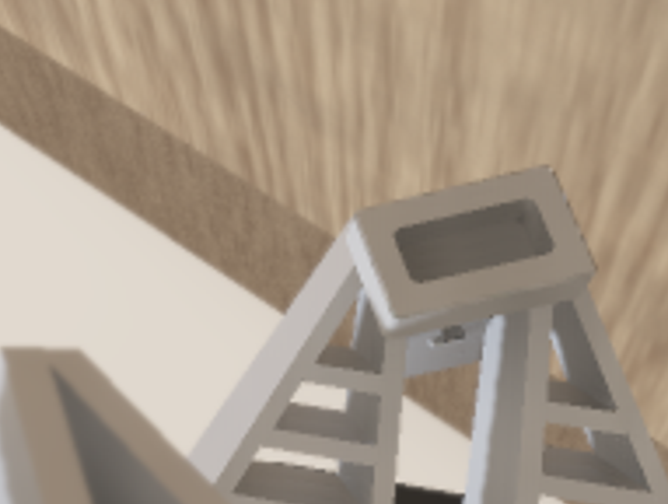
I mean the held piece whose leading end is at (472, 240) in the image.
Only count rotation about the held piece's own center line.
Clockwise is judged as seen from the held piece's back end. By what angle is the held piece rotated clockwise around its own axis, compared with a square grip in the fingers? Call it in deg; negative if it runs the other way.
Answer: 21.6
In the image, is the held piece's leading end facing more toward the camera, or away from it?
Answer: Toward
